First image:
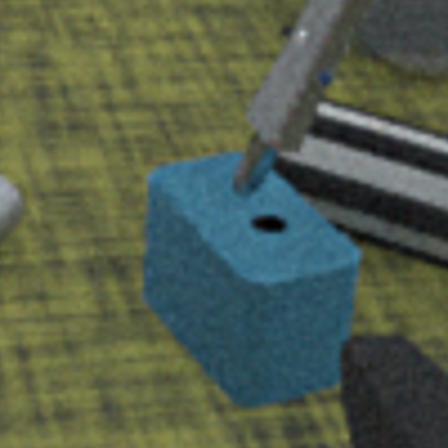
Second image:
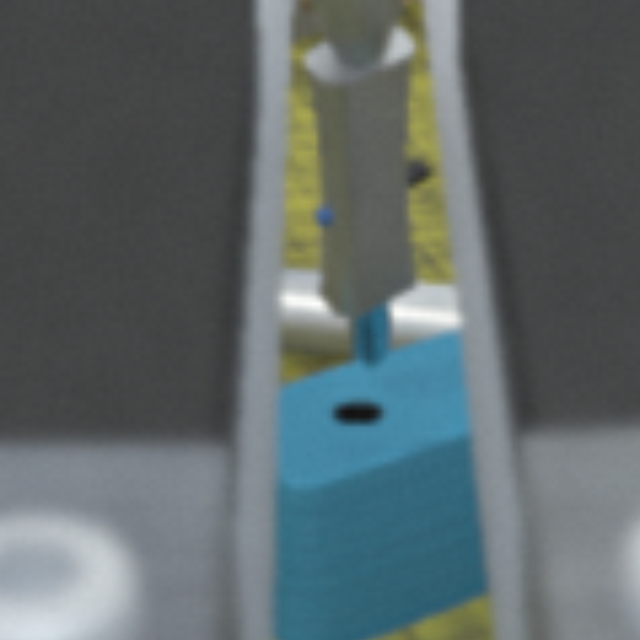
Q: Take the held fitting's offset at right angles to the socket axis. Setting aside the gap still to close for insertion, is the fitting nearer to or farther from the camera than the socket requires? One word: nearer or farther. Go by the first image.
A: farther
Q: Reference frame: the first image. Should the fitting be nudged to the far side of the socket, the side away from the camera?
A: No
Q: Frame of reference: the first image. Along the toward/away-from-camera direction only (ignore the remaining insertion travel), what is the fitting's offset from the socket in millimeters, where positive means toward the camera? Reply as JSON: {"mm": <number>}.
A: {"mm": -1}
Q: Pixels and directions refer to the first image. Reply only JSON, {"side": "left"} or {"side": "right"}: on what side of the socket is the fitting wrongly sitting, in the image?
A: {"side": "left"}
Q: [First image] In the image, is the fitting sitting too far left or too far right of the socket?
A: Left
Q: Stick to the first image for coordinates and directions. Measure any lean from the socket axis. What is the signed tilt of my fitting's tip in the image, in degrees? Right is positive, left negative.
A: -20°
